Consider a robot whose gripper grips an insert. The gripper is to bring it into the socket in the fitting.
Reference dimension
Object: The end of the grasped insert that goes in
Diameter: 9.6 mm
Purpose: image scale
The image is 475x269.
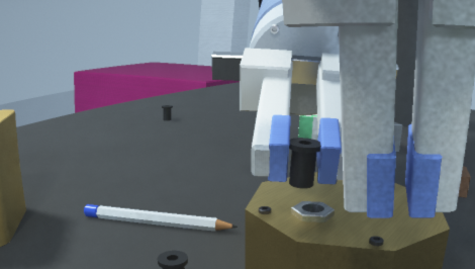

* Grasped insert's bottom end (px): (301, 183)
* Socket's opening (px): (313, 208)
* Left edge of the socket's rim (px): (301, 207)
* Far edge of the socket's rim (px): (313, 203)
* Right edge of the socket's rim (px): (324, 208)
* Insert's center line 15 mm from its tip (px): (304, 146)
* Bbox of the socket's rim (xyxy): [301, 203, 324, 212]
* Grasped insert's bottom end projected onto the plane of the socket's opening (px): (298, 222)
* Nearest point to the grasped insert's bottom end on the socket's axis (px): (315, 172)
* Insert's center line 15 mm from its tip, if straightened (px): (303, 146)
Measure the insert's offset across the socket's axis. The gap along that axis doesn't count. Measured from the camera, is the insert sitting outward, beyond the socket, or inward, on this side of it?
Inward
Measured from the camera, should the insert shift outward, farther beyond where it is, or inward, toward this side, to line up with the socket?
Outward
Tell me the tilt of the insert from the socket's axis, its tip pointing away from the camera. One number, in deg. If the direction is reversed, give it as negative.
2
